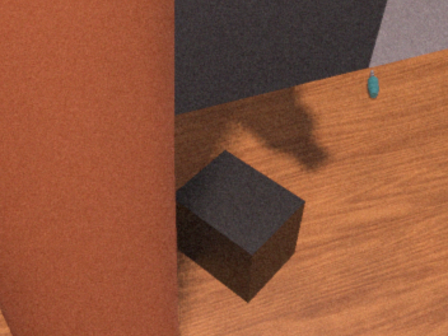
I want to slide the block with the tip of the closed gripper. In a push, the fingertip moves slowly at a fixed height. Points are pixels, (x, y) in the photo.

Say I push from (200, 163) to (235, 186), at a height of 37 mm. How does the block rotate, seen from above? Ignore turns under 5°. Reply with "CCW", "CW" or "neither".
CW
